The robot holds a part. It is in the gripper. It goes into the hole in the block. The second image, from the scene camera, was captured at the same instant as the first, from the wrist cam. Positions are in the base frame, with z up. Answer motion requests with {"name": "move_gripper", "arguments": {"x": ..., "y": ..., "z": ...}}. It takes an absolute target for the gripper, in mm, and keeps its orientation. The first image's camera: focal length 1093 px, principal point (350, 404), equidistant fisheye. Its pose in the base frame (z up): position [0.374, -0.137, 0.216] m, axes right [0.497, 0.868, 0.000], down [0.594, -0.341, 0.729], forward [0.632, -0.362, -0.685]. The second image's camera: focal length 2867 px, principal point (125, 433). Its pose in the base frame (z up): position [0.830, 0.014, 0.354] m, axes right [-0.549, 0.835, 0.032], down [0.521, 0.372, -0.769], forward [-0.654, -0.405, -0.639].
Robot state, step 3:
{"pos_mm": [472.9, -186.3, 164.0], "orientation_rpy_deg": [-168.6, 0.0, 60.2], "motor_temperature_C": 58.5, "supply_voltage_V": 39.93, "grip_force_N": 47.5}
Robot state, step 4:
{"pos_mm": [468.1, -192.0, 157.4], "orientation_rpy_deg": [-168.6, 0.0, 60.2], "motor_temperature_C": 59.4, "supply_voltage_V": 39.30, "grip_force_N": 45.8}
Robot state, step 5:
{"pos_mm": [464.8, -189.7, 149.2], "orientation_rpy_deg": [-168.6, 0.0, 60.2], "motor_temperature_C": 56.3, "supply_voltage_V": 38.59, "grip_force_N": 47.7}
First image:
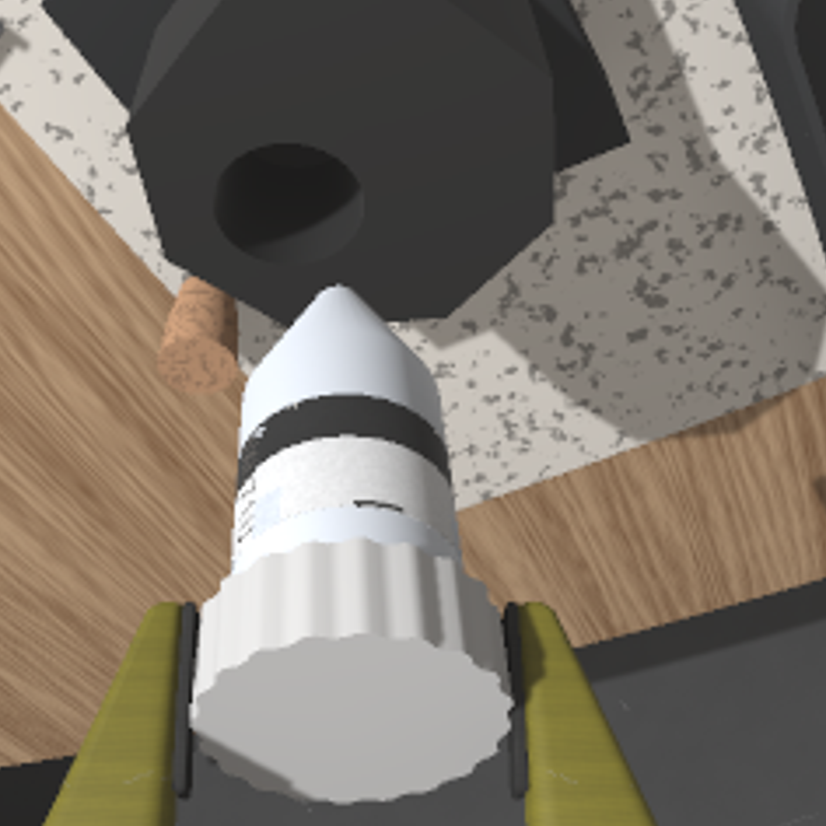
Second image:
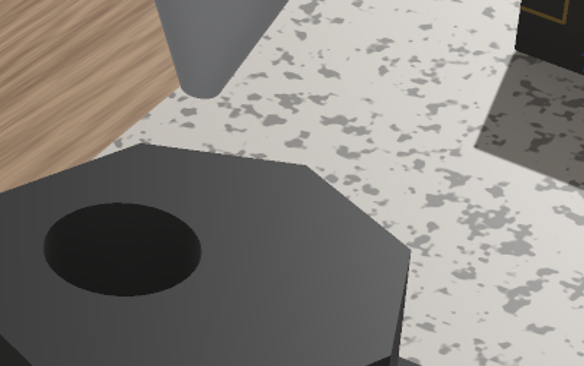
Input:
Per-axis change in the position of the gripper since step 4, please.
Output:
[-3.3, 2.3, -8.2]

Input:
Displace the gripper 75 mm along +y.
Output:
{"name": "move_gripper", "arguments": {"x": 464.8, "y": -114.7, "z": 149.2}}

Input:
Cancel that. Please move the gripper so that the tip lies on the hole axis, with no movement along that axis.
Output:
{"name": "move_gripper", "arguments": {"x": 467.5, "y": -202.5, "z": 149.2}}
